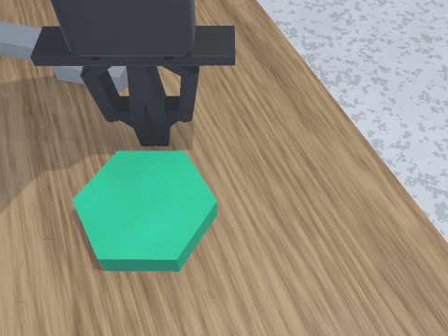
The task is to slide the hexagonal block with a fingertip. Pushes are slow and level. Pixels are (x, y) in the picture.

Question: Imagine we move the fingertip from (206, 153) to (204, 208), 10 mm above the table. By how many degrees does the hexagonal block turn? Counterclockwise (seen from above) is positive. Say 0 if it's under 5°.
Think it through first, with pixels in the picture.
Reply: In the picture, it goes mostly down.
The center of mass is at (146, 207).
The push's line passes right of the center of mass.
Pushing down, right of the center of mass, turns it clockwise.
Answer: -21
